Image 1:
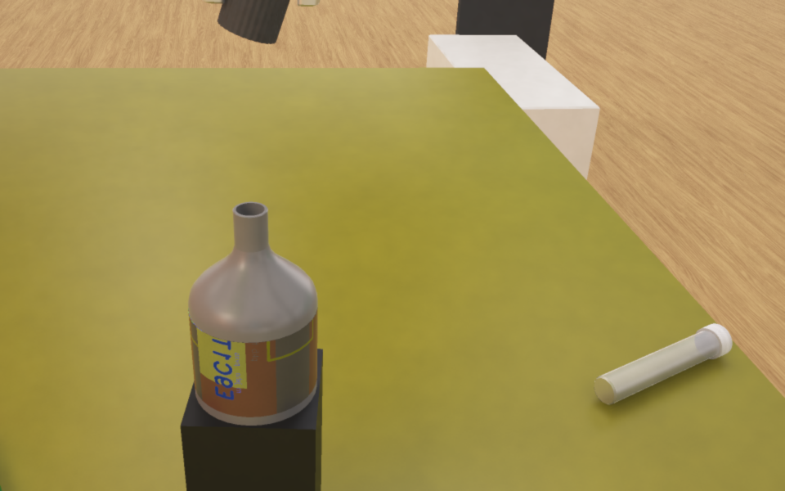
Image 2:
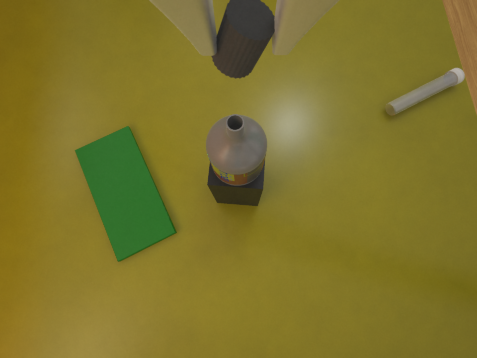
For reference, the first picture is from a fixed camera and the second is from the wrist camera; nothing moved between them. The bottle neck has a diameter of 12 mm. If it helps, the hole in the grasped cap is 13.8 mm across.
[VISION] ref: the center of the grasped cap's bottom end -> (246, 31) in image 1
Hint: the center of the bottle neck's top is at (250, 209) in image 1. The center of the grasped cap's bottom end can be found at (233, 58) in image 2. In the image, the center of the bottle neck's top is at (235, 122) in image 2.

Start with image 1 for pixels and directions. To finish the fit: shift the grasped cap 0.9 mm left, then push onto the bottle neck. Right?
Not yet. Swing the grasped cap's back end 19 deg left, pivoting on its lower end. Then make that move, and slide it straight on.
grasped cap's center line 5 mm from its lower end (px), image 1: (251, 15)
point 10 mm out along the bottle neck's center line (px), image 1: (249, 182)
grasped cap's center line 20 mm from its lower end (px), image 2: (249, 22)
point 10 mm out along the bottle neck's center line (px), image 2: (234, 115)
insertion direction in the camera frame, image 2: [0.02, 0.24, 0.97]
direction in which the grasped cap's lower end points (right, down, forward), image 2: [-0.31, 0.25, 0.92]
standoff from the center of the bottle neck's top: 61.0 mm
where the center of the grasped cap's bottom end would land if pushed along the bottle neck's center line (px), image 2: (236, 122)
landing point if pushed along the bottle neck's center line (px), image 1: (253, 209)
